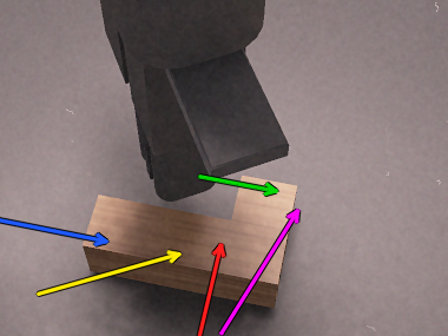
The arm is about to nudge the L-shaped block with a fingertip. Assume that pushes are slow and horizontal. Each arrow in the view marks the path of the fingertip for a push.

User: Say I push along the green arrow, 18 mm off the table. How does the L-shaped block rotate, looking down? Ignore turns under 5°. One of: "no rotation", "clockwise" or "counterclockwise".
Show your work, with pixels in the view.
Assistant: The push goes from (200, 176) to (275, 190).
In the view, it goes mostly right.
The center of mass is at (203, 244). Projected to the push's height, it's at (203, 238).
The push's line passes above the center of mass.
Pushing right, above the center of mass, turns it clockwise.
Answer: clockwise
